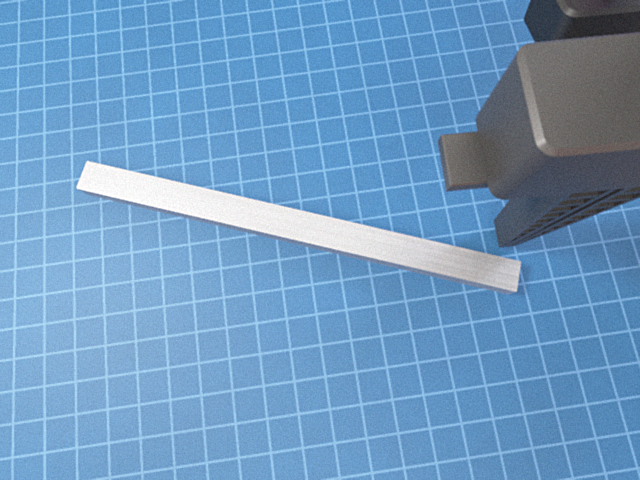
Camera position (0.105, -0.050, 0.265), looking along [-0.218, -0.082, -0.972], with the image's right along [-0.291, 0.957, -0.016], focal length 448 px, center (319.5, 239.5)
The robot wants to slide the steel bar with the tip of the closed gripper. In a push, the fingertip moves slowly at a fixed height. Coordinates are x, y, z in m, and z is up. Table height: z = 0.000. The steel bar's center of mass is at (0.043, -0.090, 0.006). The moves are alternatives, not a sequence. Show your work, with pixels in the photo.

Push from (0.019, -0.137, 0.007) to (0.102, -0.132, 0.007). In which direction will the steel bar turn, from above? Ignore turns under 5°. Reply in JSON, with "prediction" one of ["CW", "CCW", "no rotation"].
Center of mass: (293, 226)
Path: (232, 169) to (192, 300)
Looking along the push, its line passes 0.046 m right of the center of mass.
Pushing on the right turns it counterclockwise.
Answer: {"prediction": "CCW"}

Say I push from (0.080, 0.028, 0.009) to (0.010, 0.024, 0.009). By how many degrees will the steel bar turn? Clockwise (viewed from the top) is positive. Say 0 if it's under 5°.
Center of mass: (293, 226)
Path: (475, 345) to (494, 225)
Looking along the push, its line passes 0.116 m right of the center of mass.
Pushing on the right turns it counterclockwise.
Answer: -15
